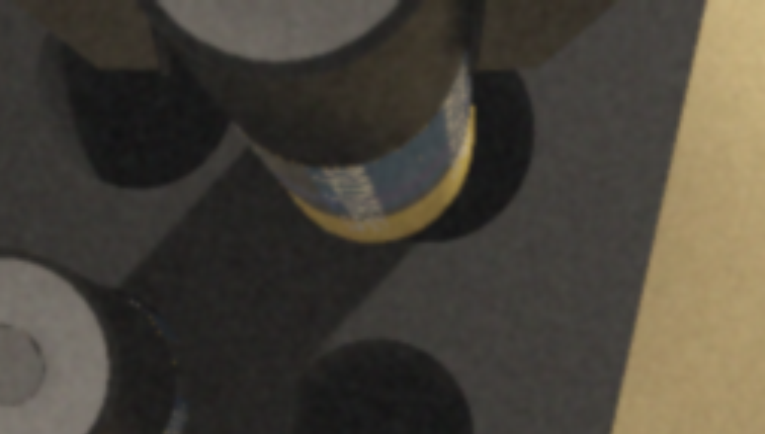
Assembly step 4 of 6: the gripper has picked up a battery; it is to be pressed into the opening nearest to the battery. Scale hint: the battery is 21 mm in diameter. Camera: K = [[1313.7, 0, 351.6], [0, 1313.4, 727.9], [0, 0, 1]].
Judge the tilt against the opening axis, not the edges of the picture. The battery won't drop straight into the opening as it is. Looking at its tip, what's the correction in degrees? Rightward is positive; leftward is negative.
-2°
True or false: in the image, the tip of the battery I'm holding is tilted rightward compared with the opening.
True
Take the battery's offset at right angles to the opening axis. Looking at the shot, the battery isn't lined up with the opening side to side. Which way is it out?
Left
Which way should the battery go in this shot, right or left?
It should go right.
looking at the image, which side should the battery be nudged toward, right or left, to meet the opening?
right
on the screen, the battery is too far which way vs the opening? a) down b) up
a
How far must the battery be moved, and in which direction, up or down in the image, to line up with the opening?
1 mm up
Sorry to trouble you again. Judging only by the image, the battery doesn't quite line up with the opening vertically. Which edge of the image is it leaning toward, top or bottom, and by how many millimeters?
Bottom, 1 mm
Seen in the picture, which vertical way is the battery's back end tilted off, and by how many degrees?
Down, 2°
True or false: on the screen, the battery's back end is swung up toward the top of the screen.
False
